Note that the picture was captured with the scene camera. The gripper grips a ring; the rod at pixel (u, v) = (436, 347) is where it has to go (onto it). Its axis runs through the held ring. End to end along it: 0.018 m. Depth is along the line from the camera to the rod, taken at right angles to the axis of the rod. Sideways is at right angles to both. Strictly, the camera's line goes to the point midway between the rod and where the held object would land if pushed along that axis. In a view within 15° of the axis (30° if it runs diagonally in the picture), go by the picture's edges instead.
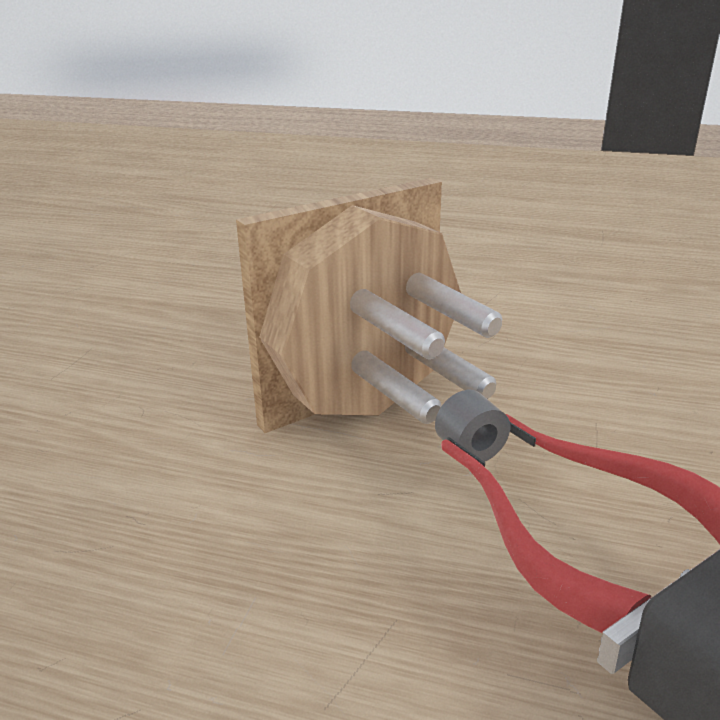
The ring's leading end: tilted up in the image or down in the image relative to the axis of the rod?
up
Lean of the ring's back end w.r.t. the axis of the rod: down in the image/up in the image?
down
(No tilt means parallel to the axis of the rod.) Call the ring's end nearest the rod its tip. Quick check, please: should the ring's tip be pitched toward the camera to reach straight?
Yes
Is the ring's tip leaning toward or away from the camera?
It's leaning away from the camera.
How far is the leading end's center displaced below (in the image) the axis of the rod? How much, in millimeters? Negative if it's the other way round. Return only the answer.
+18.9
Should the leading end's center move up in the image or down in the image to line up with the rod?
up
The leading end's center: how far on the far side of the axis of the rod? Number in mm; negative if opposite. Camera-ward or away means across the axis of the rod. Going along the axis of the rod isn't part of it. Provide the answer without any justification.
+25.8
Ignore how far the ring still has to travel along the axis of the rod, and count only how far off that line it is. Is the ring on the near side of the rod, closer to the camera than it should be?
No
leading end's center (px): [460, 415]
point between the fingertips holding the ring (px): [473, 429]
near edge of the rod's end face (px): [430, 343]
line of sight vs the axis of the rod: 48 degrees
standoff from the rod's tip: 10.8 mm
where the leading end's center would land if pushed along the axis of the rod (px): [444, 404]
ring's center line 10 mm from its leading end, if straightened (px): [475, 426]
